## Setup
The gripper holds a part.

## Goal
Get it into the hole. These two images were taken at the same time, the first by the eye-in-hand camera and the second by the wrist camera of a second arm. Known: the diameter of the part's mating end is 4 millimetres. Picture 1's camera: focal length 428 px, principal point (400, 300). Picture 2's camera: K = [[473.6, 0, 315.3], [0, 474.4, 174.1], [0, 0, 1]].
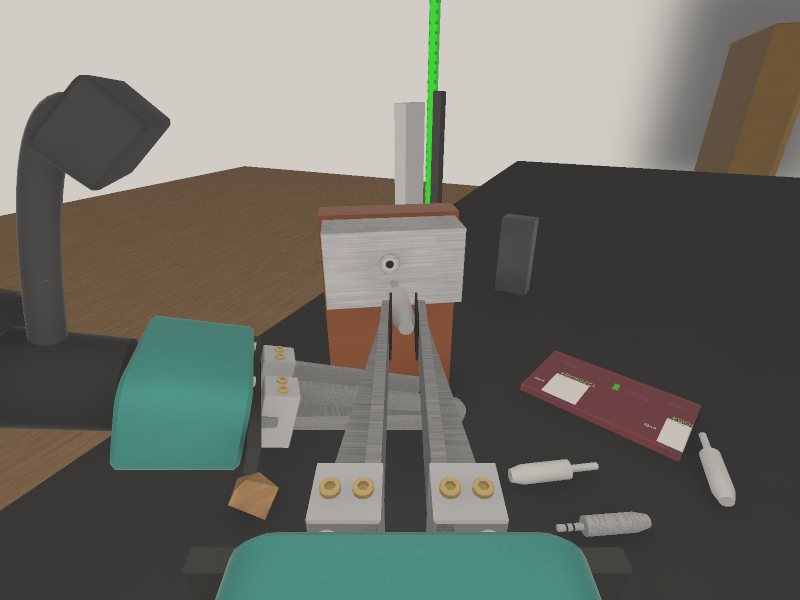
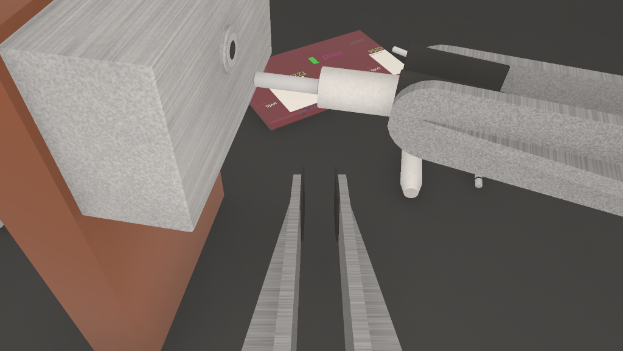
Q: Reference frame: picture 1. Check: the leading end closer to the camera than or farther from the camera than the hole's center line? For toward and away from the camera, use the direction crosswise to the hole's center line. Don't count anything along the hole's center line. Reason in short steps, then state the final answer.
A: Picture 1: leading end at (393, 282), hole at (389, 264)
Picture 2: leading end at (254, 78), hole at (232, 50)
Let g be the gap along the axis, d the offset away from picture 1's camera, and s the offset to the right in picture 1
s ≈ -0.6 mm
In picture 1 it looks 10.2 mm out along the axis: 0.38 g + 0.93 d = 10.2
In picture 2 it looks 6.2 mm out along the axis: 0.96 g + 0.21 d + 0.2 s = 6.2
Solving: g = 4.6 mm, d = 9.1 mm
Final answer: Farther
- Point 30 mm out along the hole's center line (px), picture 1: (395, 286)
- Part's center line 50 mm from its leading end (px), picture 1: (405, 325)
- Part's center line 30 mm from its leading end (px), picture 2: (366, 92)
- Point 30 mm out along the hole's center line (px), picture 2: (350, 64)
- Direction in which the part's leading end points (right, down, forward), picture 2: [-0.99, -0.14, 0.10]
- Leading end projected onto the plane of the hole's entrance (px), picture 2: (237, 76)
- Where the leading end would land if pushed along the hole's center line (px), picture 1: (392, 279)
